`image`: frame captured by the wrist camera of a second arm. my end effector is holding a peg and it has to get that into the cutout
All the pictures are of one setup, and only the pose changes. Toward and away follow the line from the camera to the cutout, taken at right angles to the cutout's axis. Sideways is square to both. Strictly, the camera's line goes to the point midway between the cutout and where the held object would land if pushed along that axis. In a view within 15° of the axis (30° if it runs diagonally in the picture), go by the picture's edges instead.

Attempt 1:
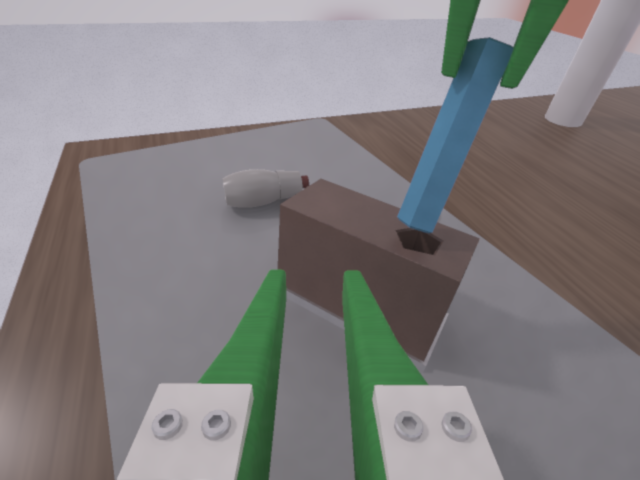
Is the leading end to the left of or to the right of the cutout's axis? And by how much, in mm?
left, 3.5 mm
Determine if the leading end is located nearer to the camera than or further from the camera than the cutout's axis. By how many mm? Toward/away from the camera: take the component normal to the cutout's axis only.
further, 0.8 mm
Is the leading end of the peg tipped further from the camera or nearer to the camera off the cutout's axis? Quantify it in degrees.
nearer, 20°
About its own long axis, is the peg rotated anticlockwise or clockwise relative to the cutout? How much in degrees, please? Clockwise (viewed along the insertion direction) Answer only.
anticlockwise, 11°
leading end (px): (415, 226)
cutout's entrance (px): (419, 239)
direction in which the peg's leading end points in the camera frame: [-0.30, 0.90, 0.32]

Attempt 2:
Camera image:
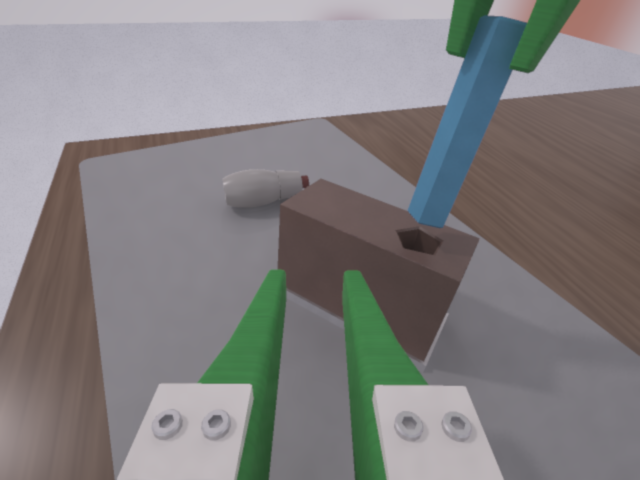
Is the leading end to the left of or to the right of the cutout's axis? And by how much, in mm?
right, 0.1 mm
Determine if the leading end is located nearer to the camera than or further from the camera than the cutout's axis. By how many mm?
further, 1.0 mm
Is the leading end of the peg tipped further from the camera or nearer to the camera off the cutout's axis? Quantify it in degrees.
nearer, 7°
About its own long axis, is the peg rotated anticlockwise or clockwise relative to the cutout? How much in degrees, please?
anticlockwise, 9°
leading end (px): (426, 219)
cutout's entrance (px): (419, 239)
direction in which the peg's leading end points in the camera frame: [-0.20, 0.84, 0.50]

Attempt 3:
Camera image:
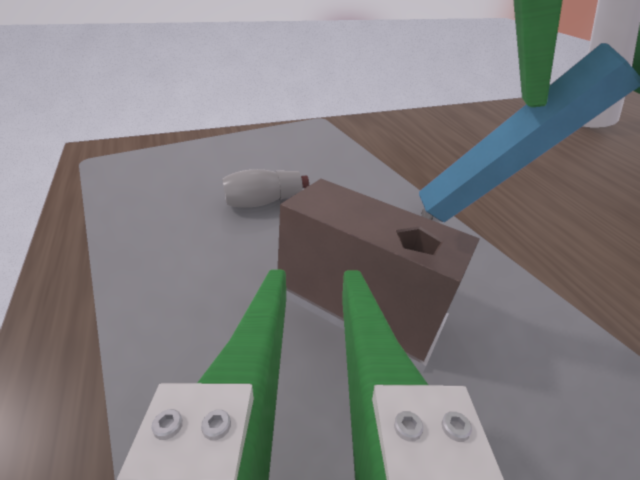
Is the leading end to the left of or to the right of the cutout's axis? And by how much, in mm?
right, 0.5 mm
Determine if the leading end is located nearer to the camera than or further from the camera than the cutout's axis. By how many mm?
further, 5.2 mm
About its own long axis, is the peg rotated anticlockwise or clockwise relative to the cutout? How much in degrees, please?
anticlockwise, 14°
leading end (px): (431, 206)
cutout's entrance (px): (419, 239)
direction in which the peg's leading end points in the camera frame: [-0.57, 0.52, 0.64]

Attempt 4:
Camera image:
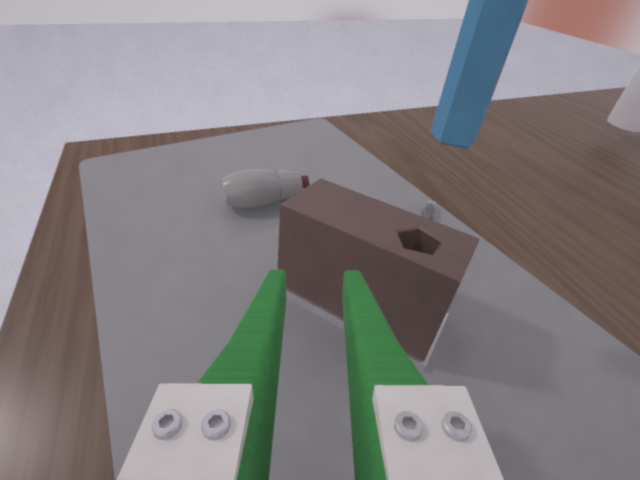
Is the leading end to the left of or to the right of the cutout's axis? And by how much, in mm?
0.0 mm
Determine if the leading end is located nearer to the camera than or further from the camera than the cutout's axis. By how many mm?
0.0 mm
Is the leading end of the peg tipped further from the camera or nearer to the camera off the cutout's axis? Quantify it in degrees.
0°
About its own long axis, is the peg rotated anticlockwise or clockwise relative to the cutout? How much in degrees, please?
0°
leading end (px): (452, 140)
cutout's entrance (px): (419, 239)
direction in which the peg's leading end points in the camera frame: [-0.10, 0.80, 0.59]

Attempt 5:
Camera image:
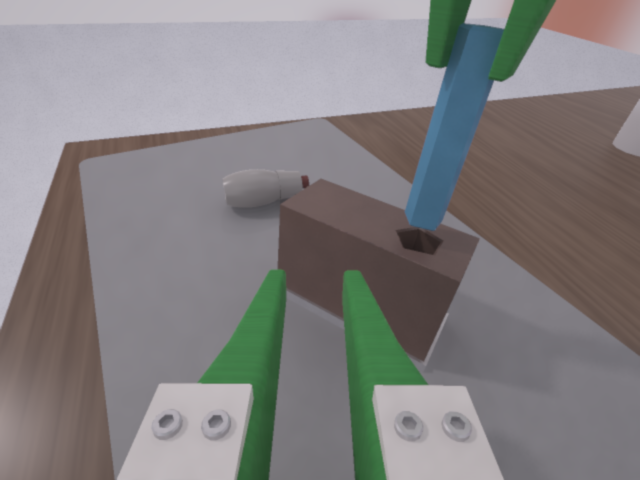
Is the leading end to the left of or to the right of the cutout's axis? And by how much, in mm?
left, 1.3 mm
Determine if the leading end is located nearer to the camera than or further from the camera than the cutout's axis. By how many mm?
further, 3.8 mm
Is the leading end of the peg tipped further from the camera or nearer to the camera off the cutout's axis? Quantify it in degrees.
0°
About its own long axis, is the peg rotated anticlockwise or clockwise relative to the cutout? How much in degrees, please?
clockwise, 3°
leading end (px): (422, 221)
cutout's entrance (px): (419, 239)
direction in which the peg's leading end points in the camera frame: [-0.10, 0.80, 0.59]

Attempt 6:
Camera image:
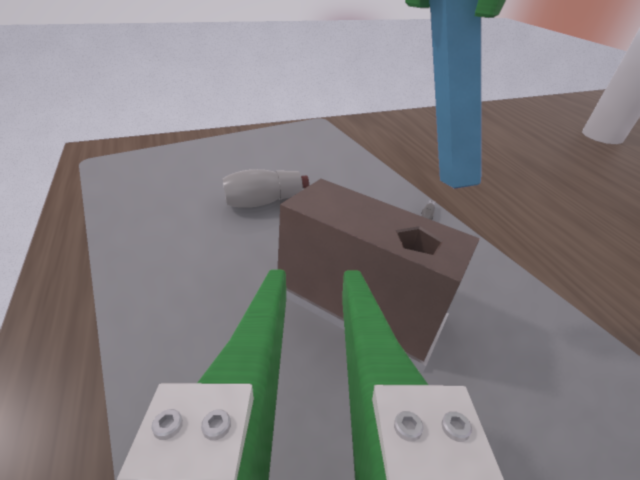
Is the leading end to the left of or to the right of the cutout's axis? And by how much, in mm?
right, 8.8 mm
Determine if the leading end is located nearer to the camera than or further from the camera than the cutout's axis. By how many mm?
further, 11.9 mm
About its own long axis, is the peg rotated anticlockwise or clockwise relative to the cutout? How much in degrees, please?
anticlockwise, 9°
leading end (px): (462, 181)
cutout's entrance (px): (419, 239)
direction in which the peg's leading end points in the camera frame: [0.21, 0.86, 0.47]

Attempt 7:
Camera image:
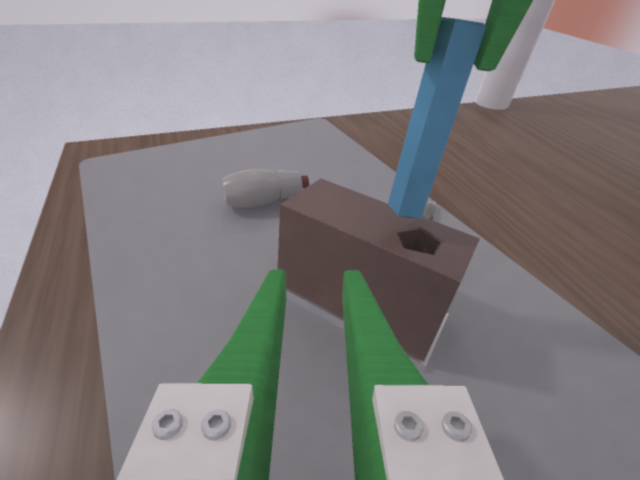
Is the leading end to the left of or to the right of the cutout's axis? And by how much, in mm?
left, 9.5 mm
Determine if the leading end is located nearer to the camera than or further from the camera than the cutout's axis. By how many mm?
further, 7.6 mm
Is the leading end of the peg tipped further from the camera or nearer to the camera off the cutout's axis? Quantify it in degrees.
nearer, 4°
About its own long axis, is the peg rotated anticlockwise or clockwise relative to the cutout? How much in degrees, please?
anticlockwise, 12°
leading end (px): (406, 211)
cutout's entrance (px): (419, 239)
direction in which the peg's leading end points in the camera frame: [-0.14, 0.83, 0.54]

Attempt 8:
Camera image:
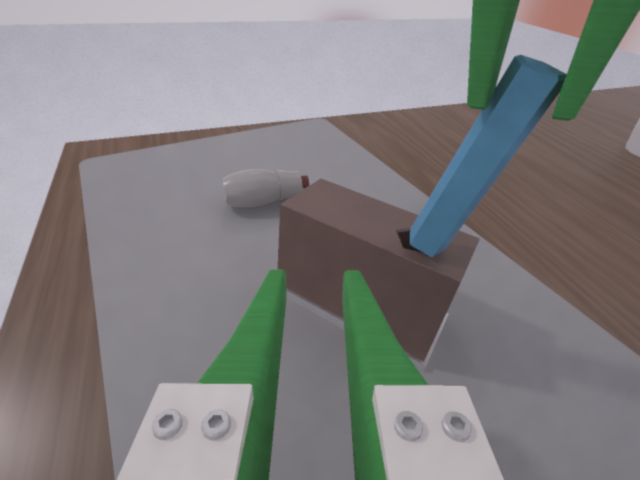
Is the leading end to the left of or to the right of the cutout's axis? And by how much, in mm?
right, 2.8 mm
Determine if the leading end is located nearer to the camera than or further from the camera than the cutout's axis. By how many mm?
nearer, 5.3 mm
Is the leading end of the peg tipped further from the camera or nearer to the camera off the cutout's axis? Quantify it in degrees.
further, 2°
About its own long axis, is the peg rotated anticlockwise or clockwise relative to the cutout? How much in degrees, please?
clockwise, 16°
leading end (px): (424, 243)
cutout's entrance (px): (419, 239)
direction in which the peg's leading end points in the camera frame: [-0.27, 0.70, 0.66]
